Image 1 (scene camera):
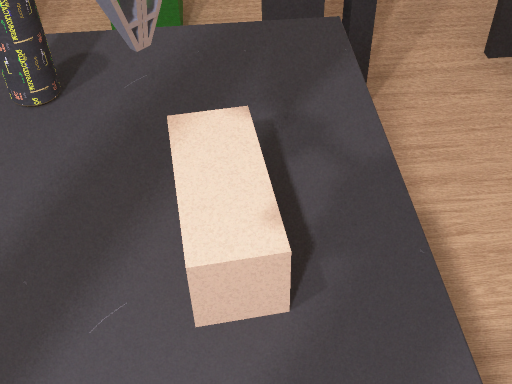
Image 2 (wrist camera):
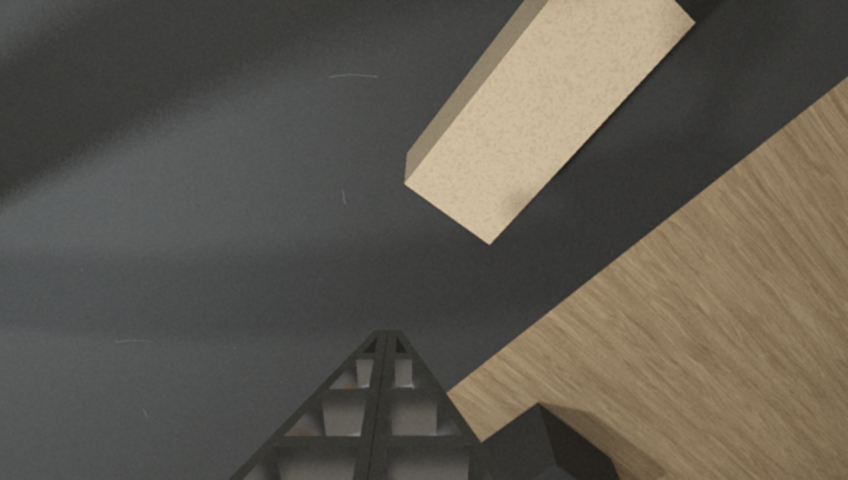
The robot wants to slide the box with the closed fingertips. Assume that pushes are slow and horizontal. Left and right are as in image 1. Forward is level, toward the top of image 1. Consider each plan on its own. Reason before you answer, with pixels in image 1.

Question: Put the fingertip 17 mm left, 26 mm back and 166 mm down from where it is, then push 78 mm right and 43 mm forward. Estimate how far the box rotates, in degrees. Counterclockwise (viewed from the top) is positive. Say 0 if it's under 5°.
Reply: Center of mass: (223, 206)
Path: (149, 302) to (270, 248)
Looking along the push, its line passes 77 mm right of the center of mass.
Pushing on the right turns it counterclockwise.
Answer: 14

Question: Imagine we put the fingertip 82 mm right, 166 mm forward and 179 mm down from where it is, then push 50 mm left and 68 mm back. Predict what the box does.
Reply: Center of mass: (223, 206)
Path: (291, 128) to (232, 182)
Looking along the push, its line passes 1 mm right of the center of mass.
The fingertip meets that side 43° from head-on, so it slides along it, and the force ends up right of the center of mass.
That turns it counterclockwise.
Answer: It slides, and turns counterclockwise by about 15° (seen from above).

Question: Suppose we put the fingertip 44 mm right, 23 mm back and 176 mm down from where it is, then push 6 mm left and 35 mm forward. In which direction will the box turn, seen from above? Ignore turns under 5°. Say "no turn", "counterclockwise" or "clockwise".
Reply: Center of mass: (223, 206)
Path: (246, 305) to (237, 264)
The line of the push goes through the center of mass.
That leaves almost no lever to turn it.
Answer: no turn

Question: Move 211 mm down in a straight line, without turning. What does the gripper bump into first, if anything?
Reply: Path of the gripper's tip: (140, 46) to (186, 309)
Height above the table: 229 mm to 17 mm
After 160 mm, a finger hits the box at (185, 262).
Answer: The box
